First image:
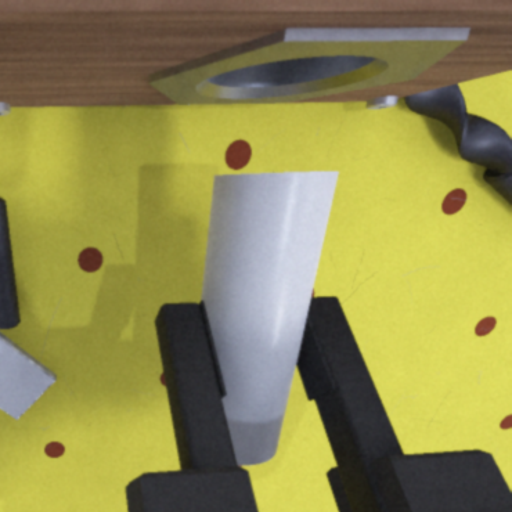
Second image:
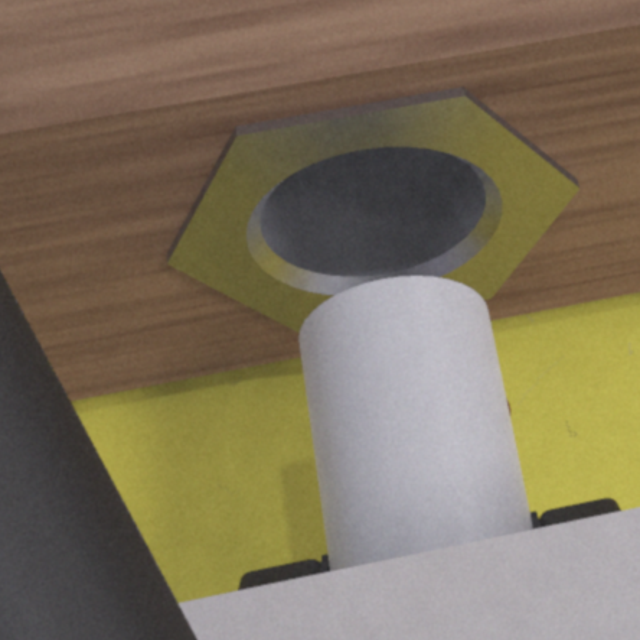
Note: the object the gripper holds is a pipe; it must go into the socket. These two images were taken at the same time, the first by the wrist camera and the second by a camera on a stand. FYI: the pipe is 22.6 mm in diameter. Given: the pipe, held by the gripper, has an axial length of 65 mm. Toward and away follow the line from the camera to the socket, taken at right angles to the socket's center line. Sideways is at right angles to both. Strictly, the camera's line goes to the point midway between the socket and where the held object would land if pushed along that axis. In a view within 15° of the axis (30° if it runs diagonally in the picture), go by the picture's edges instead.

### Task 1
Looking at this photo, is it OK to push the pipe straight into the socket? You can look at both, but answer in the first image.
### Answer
Yes. It's lined up and straight, so push it straight in.
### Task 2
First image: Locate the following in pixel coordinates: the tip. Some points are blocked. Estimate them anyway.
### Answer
(272, 173)
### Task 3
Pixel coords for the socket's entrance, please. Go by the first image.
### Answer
(283, 81)
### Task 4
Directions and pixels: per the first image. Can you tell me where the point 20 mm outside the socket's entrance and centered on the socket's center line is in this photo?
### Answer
(265, 194)
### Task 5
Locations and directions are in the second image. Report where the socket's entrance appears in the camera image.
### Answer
(376, 225)
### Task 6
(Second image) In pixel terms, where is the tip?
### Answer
(394, 328)
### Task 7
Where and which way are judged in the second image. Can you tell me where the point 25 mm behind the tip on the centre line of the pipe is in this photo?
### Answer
(427, 519)
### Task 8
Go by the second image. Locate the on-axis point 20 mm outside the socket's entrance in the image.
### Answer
(400, 363)
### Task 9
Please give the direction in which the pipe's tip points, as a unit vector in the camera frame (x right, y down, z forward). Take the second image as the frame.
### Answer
[-0.22, -0.83, 0.51]
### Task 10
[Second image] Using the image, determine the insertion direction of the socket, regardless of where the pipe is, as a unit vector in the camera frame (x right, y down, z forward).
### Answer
[-0.22, -0.83, 0.51]
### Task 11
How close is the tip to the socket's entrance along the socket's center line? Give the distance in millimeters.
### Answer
16.1 mm
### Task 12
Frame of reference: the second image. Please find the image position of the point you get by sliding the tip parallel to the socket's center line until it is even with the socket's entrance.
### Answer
(375, 219)
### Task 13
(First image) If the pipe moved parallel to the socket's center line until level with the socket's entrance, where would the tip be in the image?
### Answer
(287, 79)
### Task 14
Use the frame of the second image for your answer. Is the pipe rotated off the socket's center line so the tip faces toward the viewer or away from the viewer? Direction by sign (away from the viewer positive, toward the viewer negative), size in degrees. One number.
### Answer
0
